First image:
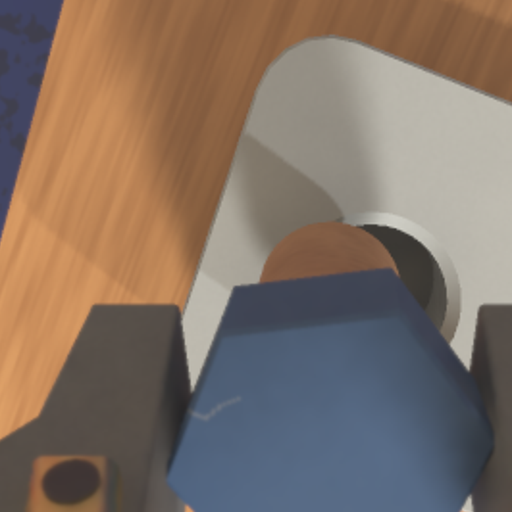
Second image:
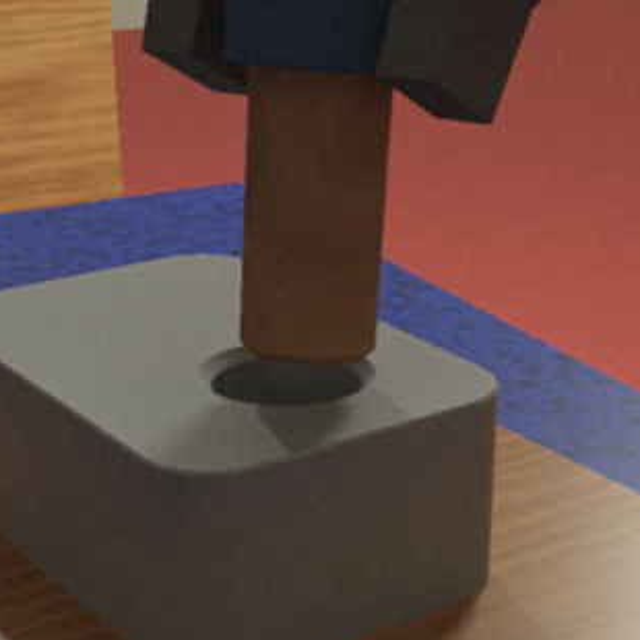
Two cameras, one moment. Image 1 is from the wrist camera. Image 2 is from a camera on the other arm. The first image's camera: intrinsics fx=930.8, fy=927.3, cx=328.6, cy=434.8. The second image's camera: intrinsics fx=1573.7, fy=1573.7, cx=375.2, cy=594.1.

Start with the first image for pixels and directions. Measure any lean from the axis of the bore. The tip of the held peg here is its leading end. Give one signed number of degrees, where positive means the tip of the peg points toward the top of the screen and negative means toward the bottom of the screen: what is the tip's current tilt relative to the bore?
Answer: 8
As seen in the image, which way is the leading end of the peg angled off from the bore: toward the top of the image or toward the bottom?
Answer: top
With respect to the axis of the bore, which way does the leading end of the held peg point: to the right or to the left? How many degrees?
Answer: 1 deg left
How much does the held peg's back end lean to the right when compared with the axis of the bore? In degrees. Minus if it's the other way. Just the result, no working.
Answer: 1
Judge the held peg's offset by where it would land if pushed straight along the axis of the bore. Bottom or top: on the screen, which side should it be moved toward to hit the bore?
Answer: bottom
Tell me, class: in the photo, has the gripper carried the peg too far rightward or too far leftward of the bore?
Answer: It has carried it too far leftward.
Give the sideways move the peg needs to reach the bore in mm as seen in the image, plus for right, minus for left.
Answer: +6.1 mm
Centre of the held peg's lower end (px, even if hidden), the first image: [329, 289]
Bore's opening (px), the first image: [370, 304]
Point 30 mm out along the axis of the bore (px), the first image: [375, 345]
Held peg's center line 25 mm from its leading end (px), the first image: [329, 348]
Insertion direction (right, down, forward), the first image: [0.02, -0.30, 0.95]
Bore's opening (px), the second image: [286, 371]
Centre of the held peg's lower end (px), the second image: [307, 352]
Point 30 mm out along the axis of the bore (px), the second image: [282, 177]
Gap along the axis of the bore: 0.0054 m
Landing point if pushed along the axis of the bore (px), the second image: [307, 386]
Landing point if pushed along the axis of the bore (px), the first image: [330, 283]
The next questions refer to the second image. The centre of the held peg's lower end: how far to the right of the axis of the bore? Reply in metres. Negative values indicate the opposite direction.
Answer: 0.0032
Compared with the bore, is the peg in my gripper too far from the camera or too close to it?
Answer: It's too close to the camera.
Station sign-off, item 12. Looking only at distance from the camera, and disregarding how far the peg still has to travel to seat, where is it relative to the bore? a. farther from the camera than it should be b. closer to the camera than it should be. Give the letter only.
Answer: b
